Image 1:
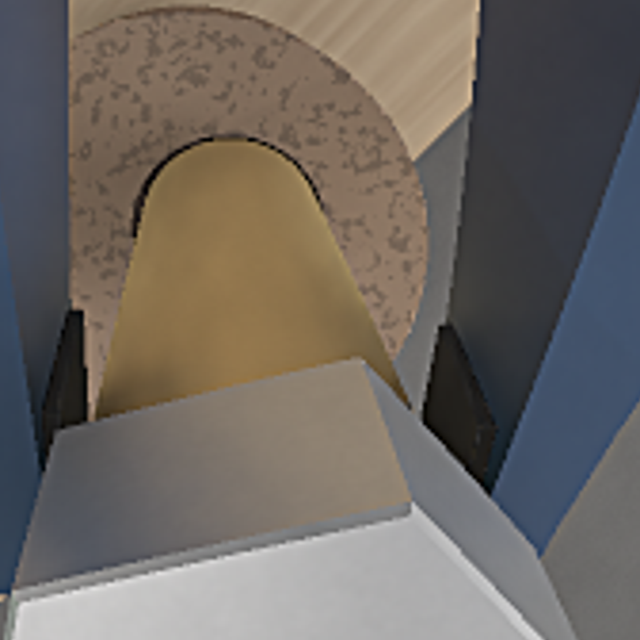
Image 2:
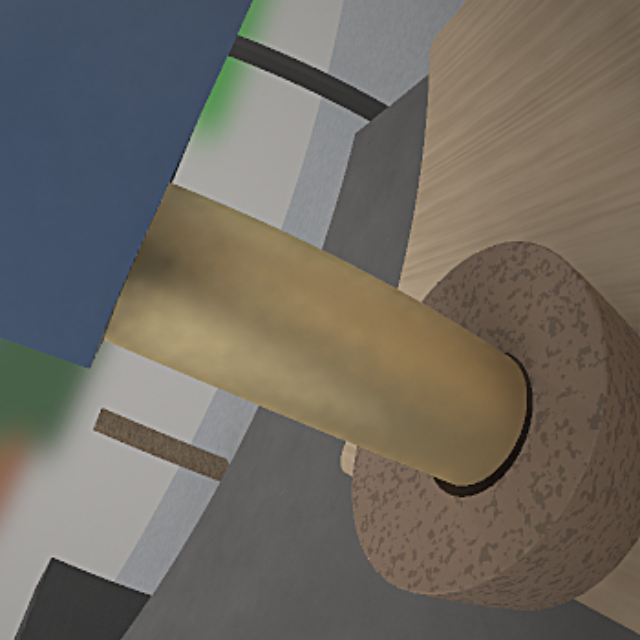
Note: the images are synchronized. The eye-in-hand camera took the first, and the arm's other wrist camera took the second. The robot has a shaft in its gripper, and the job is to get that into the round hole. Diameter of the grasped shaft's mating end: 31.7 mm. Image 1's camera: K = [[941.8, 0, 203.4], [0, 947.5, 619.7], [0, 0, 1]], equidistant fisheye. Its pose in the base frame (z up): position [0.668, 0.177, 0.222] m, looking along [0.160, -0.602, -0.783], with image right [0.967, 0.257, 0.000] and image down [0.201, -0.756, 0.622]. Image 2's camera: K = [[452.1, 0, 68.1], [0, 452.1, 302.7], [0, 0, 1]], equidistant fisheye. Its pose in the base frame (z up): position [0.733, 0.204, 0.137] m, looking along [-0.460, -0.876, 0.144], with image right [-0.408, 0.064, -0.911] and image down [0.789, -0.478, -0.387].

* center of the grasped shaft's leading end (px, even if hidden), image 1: (230, 221)
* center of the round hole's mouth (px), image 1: (228, 228)
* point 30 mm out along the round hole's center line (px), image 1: (233, 277)
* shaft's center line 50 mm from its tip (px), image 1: (239, 313)
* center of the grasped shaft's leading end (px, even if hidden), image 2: (480, 420)
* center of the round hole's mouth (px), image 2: (476, 422)
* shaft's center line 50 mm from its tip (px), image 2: (320, 341)
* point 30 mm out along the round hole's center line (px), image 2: (391, 380)
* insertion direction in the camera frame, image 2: [0.91, 0.39, -0.14]
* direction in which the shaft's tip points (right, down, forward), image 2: [0.91, 0.39, -0.14]
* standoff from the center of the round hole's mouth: 0 mm
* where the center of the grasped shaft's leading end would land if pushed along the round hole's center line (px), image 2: (481, 420)
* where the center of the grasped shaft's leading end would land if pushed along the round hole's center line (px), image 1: (230, 221)

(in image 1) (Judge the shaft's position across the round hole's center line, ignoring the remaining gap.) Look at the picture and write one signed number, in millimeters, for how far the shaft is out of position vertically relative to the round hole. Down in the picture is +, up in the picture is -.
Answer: -1 mm

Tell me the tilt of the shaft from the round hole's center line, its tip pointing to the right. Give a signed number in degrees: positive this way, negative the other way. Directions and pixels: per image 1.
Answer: 0.0
